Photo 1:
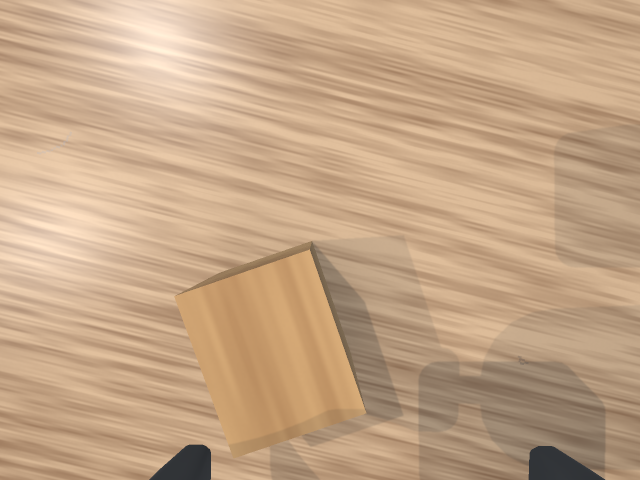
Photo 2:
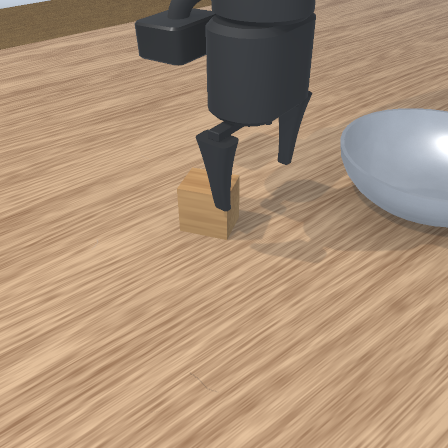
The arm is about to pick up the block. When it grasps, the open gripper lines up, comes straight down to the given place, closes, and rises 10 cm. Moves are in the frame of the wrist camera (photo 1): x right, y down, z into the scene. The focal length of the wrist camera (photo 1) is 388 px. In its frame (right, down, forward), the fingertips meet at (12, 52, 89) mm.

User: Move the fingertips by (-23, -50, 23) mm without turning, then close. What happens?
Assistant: It slips out as the fingers close.

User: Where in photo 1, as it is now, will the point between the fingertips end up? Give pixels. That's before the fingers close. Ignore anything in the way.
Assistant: (280, 244)

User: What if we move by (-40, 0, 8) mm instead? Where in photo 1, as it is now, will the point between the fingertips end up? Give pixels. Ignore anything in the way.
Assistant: (206, 446)

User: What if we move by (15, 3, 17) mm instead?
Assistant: (416, 441)

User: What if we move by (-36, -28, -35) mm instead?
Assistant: (144, 407)
